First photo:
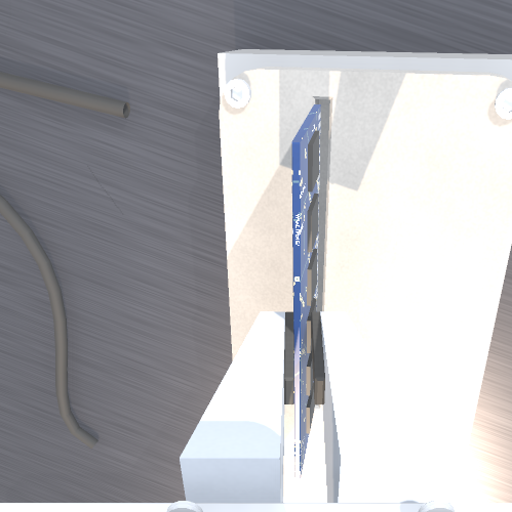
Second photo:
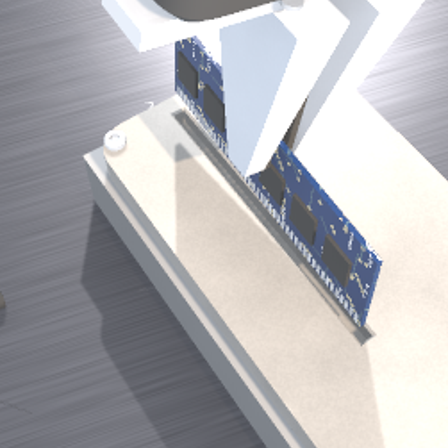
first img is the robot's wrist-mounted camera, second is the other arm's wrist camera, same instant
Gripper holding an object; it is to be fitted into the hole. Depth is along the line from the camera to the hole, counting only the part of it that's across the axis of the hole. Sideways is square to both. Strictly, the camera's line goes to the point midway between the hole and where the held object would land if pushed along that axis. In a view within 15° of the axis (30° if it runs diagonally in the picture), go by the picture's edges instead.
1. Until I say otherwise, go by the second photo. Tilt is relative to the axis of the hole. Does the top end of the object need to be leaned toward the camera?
No
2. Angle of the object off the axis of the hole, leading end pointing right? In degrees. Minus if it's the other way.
-6
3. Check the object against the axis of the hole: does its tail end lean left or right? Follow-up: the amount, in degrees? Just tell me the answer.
right, 6 degrees
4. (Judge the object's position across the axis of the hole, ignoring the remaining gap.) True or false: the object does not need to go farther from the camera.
True
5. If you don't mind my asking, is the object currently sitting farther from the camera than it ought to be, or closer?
farther
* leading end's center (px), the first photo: (314, 279)
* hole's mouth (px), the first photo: (316, 275)
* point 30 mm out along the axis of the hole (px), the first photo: (293, 324)
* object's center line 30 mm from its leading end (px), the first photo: (297, 341)
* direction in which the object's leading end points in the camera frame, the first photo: [0.16, -0.56, 0.81]
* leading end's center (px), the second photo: (261, 198)
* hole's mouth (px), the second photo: (263, 214)
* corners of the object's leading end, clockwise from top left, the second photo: (178, 95), (183, 93), (359, 317), (354, 320)
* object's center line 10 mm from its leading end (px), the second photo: (264, 177)
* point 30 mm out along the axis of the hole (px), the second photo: (259, 146)
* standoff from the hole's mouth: 6 mm
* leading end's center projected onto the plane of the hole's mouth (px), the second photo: (262, 210)
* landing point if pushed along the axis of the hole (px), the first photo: (318, 271)
